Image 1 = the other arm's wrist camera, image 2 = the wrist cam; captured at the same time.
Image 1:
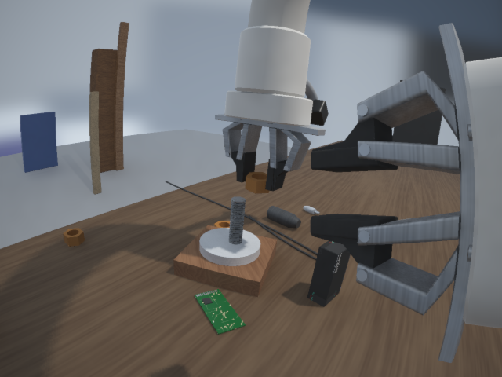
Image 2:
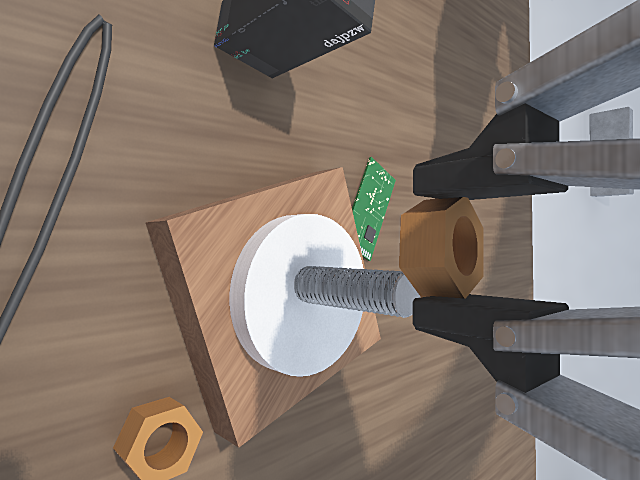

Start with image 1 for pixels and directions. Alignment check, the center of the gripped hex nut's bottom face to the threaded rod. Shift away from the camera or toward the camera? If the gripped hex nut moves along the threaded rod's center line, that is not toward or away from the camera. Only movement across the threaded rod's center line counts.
toward
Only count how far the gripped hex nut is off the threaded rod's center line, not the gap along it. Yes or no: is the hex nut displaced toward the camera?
No
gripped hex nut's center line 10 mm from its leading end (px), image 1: [259, 179]
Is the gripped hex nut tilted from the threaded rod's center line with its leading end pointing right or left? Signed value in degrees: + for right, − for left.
0
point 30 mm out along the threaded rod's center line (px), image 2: [494, 303]
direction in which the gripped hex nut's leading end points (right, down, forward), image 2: [-0.75, 0.06, 0.66]
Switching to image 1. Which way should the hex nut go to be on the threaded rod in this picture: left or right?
left
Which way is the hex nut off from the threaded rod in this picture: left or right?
right
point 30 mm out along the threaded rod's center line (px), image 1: [240, 172]
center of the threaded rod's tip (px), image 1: [238, 198]
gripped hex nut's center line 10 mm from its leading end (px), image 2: [453, 246]
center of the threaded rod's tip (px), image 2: [408, 294]
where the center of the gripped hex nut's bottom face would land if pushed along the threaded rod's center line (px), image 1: [257, 200]
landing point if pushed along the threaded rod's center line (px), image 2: [386, 247]
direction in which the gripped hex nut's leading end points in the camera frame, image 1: [-0.08, 0.91, 0.41]
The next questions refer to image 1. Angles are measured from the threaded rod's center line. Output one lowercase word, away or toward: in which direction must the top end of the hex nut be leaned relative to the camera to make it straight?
away
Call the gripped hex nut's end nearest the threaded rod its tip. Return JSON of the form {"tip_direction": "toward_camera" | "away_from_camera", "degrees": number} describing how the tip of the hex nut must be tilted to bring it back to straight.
{"tip_direction": "toward_camera", "degrees": 6}
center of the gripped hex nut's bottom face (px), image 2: [421, 247]
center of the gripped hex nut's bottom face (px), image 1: [258, 188]
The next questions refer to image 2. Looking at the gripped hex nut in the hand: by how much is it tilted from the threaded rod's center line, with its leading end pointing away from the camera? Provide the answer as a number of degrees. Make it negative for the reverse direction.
-5
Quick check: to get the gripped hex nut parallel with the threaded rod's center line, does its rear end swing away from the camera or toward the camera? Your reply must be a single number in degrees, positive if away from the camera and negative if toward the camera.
-5
